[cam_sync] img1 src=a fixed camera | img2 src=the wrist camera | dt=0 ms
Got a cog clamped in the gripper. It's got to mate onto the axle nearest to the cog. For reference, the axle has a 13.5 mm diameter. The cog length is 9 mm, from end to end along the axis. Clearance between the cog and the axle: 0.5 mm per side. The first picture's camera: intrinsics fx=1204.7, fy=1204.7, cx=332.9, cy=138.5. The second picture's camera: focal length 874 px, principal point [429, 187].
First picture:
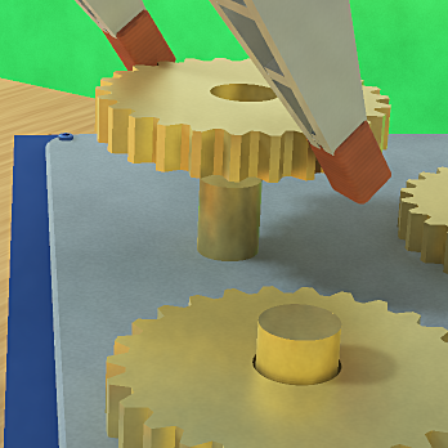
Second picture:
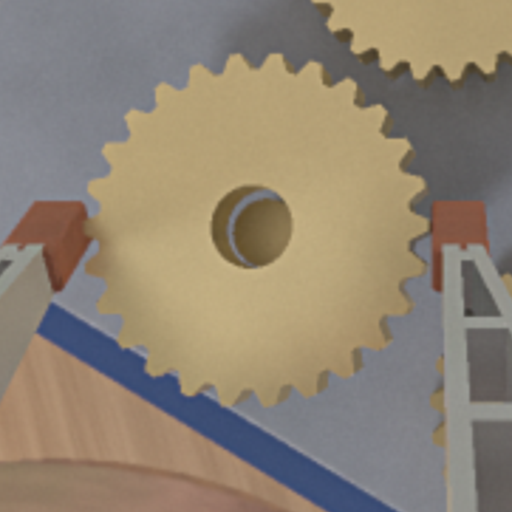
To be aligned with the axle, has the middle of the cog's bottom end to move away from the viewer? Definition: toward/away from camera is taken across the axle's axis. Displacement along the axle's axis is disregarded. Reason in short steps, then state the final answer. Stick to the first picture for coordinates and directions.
The first picture: leading end at [242, 134], axle at [231, 177]
The second picture: leading end at [266, 229], axle at [266, 232]
Let g be the gap along the axis, d the offset away from the first picture's camera, and s the offset to the right in the first picture
s ≈ 2.0 mm
In the first picture it looks 9.2 mm out along the axis: 0.95 g + 0.32 d = 9.2
In the second picture it looks 0.0 mm out along the axis: 0.28 g + 0.84 d - 0.45 s = 0.0
Solving: g = 10.5 mm, d = -2.4 mm
=> yes
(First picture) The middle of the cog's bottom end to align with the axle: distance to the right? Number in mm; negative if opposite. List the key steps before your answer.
Leading end at [242, 134], axle at [231, 177]
Gap along the axis ≈ 10.6 mm
Pushed straight on, it lands at [240, 181]
Its miss has a component of 9.3 px to the right
Scale that way ≈ 4.67 px/mm
Offset = 9.3 / 4.67 = 2.0 mm
=> -2.0
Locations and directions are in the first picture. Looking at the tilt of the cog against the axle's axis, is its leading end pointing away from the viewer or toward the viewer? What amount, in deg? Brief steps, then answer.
Leading end at [242, 134]
10 mm back along its center line: [245, 88]
If it were straight, that would be at [245, 88]
The difference has a component of 0.0 px toward the viewer
At about 1.22 px/mm, that's 0.0 / 1.22 = 0.0 mm
Its back end leans asin(0.0 / 10) = 0° that way
=> 0 deg
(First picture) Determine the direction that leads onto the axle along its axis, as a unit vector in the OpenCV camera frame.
[-0.07, 0.95, 0.29]
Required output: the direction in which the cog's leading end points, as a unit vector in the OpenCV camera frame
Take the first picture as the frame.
[-0.07, 0.95, 0.29]
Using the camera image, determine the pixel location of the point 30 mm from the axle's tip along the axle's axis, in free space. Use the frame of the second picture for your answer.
[213, 222]
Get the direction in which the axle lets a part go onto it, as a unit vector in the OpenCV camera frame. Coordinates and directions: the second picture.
[0.10, 0.11, 0.99]
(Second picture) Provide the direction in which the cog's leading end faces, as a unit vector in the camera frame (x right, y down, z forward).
[0.10, 0.10, 0.99]
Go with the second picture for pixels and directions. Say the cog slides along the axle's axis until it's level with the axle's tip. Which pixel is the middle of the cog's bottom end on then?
[281, 232]
